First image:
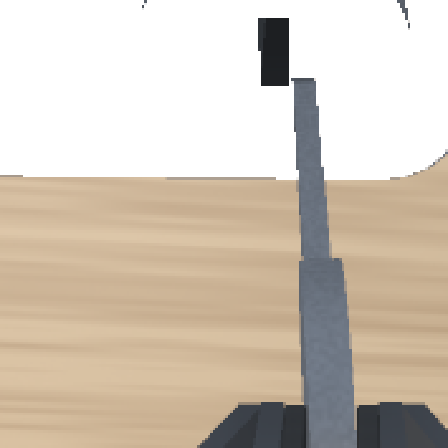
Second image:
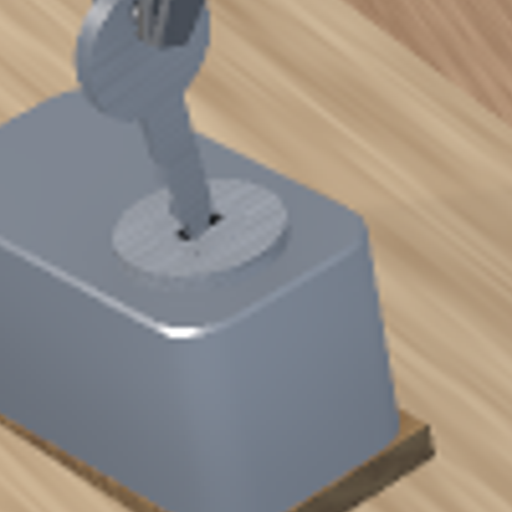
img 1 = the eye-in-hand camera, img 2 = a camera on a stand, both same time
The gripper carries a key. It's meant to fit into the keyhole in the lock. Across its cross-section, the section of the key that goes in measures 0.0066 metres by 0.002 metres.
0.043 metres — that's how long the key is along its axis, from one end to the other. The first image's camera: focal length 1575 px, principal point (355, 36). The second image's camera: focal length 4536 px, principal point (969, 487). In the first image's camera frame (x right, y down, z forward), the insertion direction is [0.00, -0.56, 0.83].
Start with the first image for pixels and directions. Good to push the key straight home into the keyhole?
Not yet. Swing the key's back end 4.8° left and 6.7° to the near side, pivoting on its tip. Move the key 3 mm left and 3 mm to the near side. Then guide it straight in.
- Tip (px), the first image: (303, 86)
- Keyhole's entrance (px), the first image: (273, 52)
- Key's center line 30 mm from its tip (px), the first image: (324, 372)
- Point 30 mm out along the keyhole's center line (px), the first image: (255, 297)
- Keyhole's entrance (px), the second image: (199, 226)
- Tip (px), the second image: (195, 233)
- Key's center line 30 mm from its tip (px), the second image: (148, 61)
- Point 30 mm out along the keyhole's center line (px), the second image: (163, 35)
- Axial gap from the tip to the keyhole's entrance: 1 mm
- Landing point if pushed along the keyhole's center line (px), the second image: (196, 241)
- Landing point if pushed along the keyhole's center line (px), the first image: (303, 77)

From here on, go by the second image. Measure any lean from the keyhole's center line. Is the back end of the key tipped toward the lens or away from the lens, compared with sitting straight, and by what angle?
Toward the lens, 7.6°

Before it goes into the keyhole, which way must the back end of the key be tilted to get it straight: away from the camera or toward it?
The back end must be tilted 7.6° away from the camera.
